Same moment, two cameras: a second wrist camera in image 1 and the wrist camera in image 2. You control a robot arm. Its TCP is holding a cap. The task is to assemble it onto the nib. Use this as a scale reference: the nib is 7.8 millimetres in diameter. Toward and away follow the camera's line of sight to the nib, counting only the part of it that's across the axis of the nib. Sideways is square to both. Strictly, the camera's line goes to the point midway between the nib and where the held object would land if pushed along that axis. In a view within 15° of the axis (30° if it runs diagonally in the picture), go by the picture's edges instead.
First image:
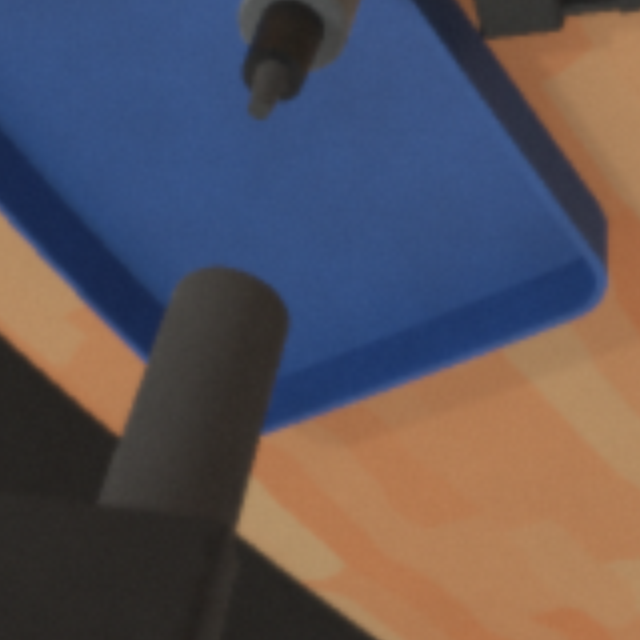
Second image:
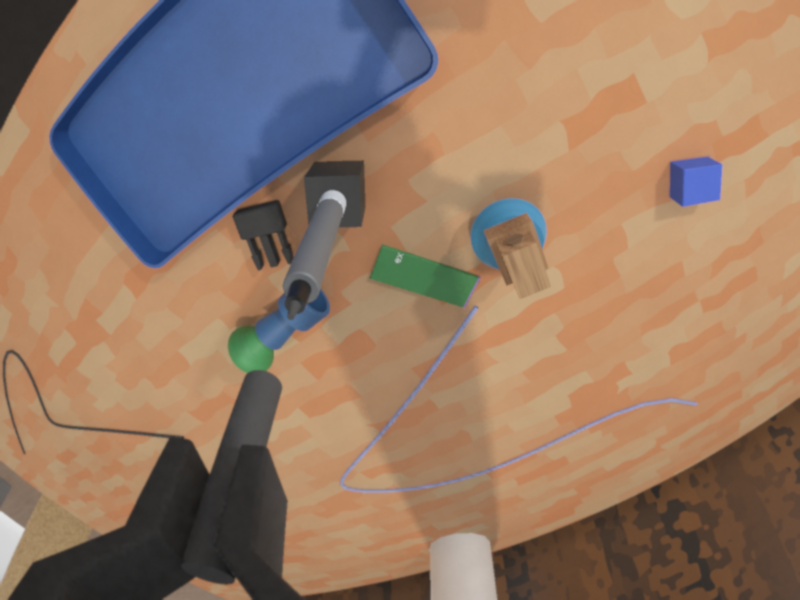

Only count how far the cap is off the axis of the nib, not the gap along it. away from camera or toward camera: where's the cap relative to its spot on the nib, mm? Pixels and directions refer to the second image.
away from camera, 4 mm

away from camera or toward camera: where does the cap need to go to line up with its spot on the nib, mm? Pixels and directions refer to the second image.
toward camera, 4 mm

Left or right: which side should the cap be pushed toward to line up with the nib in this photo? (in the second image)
right

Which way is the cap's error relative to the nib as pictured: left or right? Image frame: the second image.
Left

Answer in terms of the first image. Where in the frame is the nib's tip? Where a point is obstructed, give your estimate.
(258, 110)

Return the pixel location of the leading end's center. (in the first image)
(231, 310)

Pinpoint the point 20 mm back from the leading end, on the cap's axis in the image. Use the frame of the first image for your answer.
(177, 484)

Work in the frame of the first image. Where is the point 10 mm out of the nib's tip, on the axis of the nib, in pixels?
(236, 169)

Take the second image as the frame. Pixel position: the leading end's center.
(263, 383)

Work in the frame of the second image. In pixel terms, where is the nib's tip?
(290, 317)

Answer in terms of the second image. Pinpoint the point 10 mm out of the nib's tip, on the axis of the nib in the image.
(283, 337)

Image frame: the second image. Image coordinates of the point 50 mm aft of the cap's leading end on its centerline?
(212, 554)

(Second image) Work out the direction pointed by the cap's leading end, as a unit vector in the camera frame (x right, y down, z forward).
[0.00, -0.55, 0.84]

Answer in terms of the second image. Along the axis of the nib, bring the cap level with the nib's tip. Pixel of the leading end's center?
(283, 325)

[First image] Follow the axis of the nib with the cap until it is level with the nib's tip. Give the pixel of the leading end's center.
(290, 134)

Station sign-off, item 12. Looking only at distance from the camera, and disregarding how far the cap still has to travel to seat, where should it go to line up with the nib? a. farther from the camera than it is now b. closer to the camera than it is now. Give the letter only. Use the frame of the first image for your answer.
b

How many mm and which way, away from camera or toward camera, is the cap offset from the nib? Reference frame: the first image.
1 mm away from the camera.
